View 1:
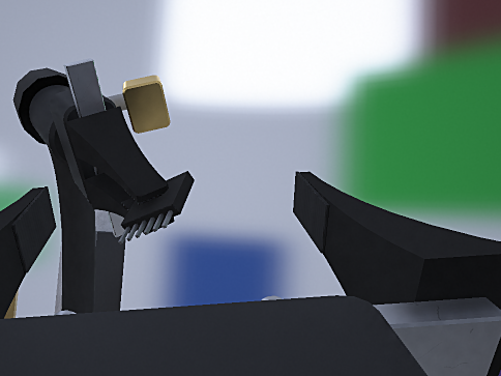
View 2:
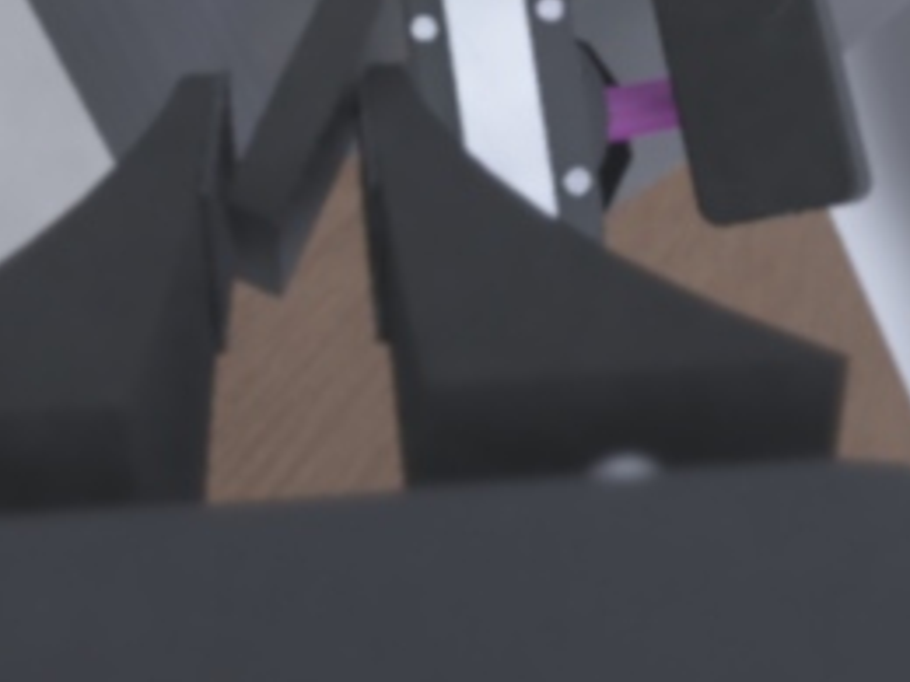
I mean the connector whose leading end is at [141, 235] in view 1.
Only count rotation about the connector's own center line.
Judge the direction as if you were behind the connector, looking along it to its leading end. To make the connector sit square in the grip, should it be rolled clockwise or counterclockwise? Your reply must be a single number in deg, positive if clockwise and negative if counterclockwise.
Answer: -26
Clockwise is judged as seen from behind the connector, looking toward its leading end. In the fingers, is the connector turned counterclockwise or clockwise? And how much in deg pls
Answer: 26 deg clockwise
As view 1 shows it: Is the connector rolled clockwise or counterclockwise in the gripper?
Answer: counterclockwise
